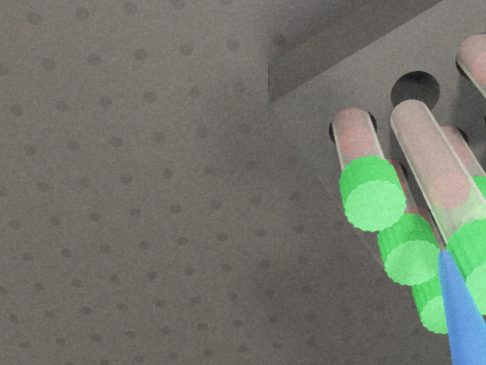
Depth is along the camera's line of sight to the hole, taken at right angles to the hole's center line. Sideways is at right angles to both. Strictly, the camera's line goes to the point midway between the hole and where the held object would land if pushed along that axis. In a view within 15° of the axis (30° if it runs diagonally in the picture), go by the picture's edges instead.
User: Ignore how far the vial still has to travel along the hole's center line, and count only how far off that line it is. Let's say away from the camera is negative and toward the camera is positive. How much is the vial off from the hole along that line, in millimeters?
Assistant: -6.4 mm
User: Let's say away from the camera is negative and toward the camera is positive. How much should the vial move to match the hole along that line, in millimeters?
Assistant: +6.4 mm
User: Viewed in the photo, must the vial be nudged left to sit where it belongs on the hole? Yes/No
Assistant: No
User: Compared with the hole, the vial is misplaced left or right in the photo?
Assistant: Left
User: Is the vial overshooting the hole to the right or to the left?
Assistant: left
